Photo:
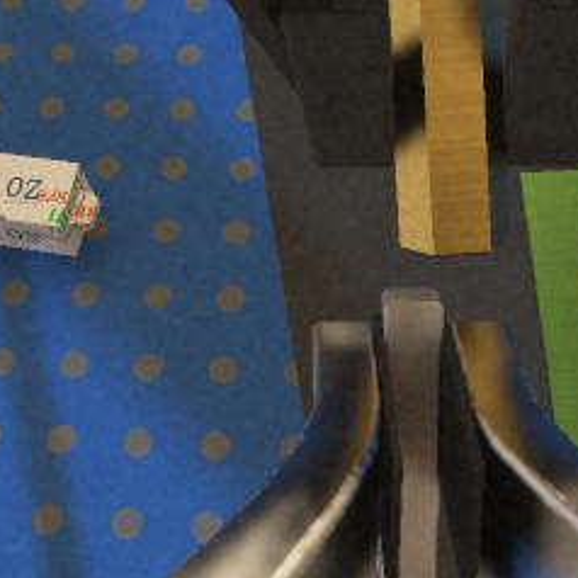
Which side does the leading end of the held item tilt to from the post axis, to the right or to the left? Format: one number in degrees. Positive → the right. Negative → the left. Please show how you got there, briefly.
Leading end at (455,244)
20 mm back along its center line: (446,76)
If it were straight, that would be at (459,75)
The difference has a component of 13.3 px to the left
At about 8.73 px/mm, that's 13.3 / 8.73 = 1.5 mm
Its tail end leans asin(1.5 / 20) = 4° that way, so its leading end points to the right
Answer: 4
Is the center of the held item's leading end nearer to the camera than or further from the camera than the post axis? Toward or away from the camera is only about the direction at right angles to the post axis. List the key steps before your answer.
Leading end at (455,244), post at (412,294)
Gap along the axis ≈ 3.8 mm
Pushed straight on, it lands at (454,275)
Its miss has a component of 20.1 px further from the camera
Scale that way ≈ 2.22 px/mm
Offset = 20.1 / 2.22 = 9.1 mm
Answer: Further
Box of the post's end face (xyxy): [386, 287, 438, 300]
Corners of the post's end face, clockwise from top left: (386,287), (433,288), (438,300), (389,300)
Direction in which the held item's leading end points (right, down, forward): [0.07, 0.98, 0.16]
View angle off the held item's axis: 77 degrees
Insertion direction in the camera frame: [0.00, 0.99, 0.16]
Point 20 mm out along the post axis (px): (415,115)
